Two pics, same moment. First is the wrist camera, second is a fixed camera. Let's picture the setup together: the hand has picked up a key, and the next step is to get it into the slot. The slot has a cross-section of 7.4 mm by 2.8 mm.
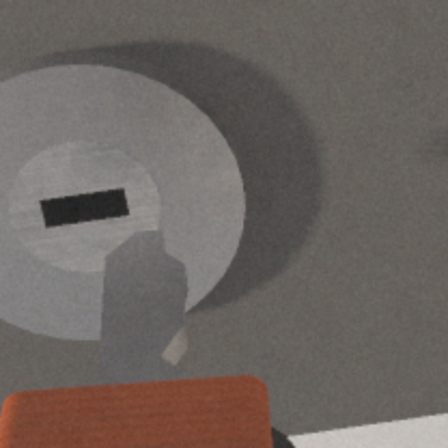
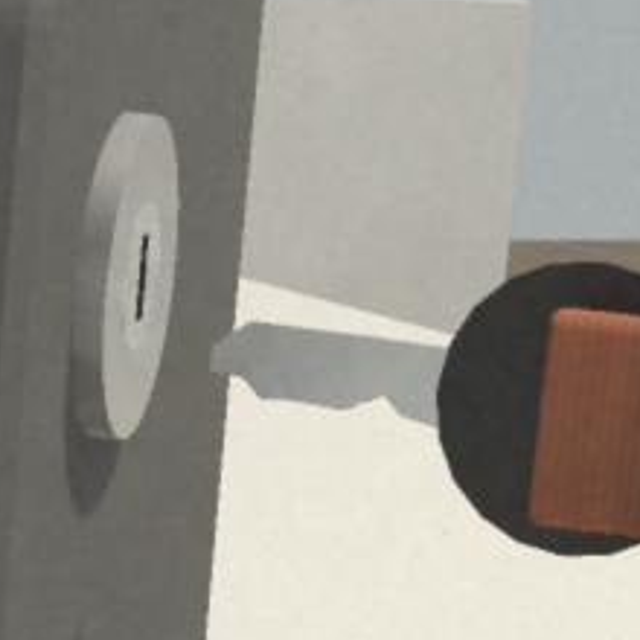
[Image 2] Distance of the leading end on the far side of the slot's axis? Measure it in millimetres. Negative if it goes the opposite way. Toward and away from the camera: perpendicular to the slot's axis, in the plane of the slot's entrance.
0.7

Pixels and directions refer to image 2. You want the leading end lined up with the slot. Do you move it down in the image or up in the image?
Up

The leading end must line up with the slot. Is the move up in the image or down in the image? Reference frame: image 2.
Up

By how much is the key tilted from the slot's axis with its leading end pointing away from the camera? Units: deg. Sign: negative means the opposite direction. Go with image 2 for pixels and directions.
6

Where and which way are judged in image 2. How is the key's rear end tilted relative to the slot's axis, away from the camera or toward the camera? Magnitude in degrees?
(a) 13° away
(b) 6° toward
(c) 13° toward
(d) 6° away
b

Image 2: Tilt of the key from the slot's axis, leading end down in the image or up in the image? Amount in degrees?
Up, 1°

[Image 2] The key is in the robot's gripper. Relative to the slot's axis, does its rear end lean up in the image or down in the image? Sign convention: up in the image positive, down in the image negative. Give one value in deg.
-1

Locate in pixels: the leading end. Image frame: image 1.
(151, 242)

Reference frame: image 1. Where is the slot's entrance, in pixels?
(84, 207)

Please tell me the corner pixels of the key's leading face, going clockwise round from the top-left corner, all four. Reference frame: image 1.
(136, 231), (162, 229), (165, 254), (139, 256)

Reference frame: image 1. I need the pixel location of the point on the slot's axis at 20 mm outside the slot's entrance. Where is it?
(66, 344)

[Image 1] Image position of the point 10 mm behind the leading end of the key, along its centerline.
(149, 323)

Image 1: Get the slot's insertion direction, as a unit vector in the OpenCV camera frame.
[-0.04, -0.42, 0.91]

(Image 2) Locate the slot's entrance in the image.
(141, 277)

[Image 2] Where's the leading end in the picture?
(215, 357)

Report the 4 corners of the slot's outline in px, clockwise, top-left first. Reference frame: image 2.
(142, 236), (149, 232), (141, 318), (134, 322)

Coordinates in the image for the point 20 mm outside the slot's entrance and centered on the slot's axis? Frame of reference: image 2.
(374, 305)

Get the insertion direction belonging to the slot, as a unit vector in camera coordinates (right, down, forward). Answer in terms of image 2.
[-0.99, -0.12, 0.05]

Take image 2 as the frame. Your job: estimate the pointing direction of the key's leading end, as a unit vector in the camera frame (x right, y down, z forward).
[-0.98, -0.13, 0.16]

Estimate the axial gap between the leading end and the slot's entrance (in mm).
7.0 mm

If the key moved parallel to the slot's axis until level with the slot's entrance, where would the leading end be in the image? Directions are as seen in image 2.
(135, 348)

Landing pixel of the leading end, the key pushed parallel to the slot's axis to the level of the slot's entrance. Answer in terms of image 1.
(154, 199)

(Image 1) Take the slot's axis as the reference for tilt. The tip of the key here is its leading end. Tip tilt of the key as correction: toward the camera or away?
As correction, the tip should be tilted 6° away from the camera.

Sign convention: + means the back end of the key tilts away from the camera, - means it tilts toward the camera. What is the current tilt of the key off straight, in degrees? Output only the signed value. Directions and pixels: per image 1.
+6

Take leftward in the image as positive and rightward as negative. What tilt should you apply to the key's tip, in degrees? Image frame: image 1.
-2°

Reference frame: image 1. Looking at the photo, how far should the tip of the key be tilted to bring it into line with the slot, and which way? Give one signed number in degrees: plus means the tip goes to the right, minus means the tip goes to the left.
2°
